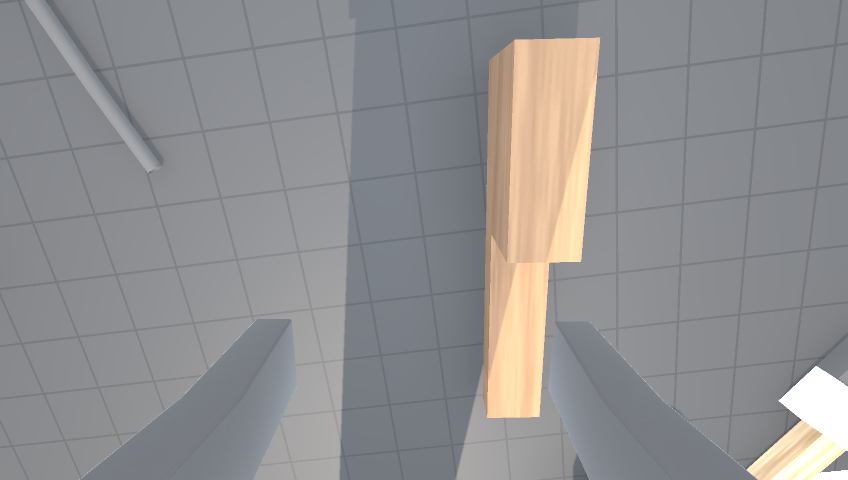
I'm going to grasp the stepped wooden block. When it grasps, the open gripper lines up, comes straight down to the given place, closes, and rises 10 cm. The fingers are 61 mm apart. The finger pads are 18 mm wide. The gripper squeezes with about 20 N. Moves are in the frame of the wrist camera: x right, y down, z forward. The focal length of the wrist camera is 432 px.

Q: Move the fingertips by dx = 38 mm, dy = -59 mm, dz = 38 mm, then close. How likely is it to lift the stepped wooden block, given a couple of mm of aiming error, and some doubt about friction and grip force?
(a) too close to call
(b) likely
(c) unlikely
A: a

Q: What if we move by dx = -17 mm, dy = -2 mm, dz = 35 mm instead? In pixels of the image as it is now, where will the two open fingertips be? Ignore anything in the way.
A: (274, 317) and (466, 319)

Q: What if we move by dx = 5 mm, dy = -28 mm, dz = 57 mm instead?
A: (352, 237) and (518, 238)
